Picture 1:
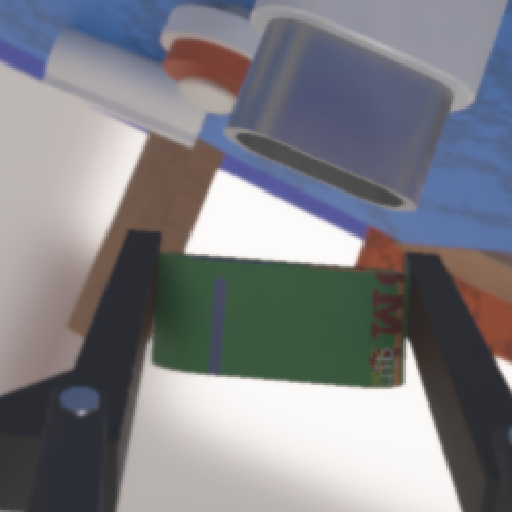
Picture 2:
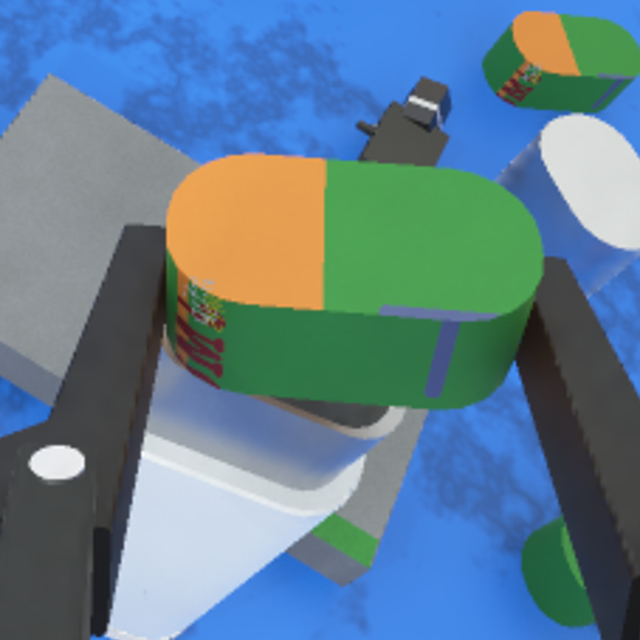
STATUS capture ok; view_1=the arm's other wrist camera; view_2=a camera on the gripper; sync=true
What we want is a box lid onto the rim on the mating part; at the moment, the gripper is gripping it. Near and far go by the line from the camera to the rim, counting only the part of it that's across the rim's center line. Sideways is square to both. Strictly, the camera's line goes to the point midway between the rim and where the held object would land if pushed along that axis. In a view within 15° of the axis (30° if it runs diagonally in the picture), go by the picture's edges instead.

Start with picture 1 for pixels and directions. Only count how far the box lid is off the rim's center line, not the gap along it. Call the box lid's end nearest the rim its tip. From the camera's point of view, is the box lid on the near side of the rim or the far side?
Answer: The near side.
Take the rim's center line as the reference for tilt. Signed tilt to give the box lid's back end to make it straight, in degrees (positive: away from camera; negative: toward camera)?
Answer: -8.8°
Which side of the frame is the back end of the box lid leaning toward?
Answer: Right
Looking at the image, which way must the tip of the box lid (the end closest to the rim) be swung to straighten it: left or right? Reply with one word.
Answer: right
